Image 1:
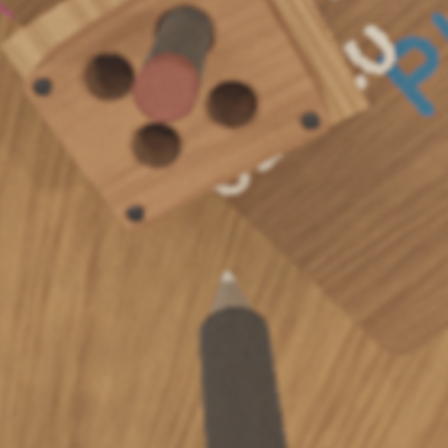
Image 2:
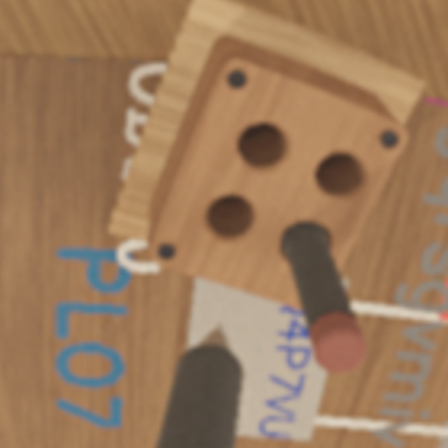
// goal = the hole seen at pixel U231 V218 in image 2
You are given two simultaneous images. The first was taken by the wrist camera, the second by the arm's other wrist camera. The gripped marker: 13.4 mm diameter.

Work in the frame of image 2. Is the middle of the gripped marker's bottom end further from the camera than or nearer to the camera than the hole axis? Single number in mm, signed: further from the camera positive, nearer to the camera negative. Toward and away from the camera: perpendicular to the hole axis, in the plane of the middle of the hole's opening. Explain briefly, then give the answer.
Image 2: leading end at (218, 326), hole at (231, 218)
Image 1: leading end at (227, 274), hole at (231, 105)
Let g be the gap along the axis, d the offset away from image 2's camera, and s the offset to the right in image 2
s ≈ -6.8 mm
In image 2 it looks 22.3 mm out along the axis: 0.41 g + 0.91 d + 0.03 s = 22.3
In image 1 it looks 34.2 mm out along the axis: 0.29 g - 0.84 d - 0.45 s = 34.2
Solving: g = 77.7 mm, d = -10.3 mm
So: -10.3
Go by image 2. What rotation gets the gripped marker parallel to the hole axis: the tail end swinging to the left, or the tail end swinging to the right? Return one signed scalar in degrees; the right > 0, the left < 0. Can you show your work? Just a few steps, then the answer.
Leading end at (218, 326)
30 mm back along its center line: (203, 404)
If it were straight, that would be at (227, 411)
The difference has a component of 22.4 px to the left
At about 5.48 px/mm, that's 22.4 / 5.48 = 4.1 mm
Its tail end leans asin(4.1 / 30) = 8° that way, so its leading end points to the right
So: 8
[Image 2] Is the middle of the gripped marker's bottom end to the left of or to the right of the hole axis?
left
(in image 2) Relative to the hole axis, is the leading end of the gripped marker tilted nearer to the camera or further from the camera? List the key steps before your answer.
If it were straight, the gripped marker would be seen about 32° from end-on
It's seen about 29° from end-on
Its tail end leans 32 - 29 = 3° nearer to the camera, so its leading end points further from the camera
So: further
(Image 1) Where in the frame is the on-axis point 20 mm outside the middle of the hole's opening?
(230, 127)
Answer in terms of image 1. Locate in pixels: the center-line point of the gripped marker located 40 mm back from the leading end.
(242, 414)
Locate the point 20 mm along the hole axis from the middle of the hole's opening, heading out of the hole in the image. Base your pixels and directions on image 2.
(236, 247)
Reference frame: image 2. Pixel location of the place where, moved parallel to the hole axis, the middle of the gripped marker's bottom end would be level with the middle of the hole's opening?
(203, 189)
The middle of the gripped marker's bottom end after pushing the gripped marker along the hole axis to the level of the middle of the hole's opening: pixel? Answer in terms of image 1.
(233, 146)
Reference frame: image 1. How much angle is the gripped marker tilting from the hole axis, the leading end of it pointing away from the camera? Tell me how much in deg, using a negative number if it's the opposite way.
-7
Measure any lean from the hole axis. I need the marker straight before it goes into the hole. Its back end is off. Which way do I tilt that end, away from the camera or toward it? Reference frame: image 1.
Toward the camera.
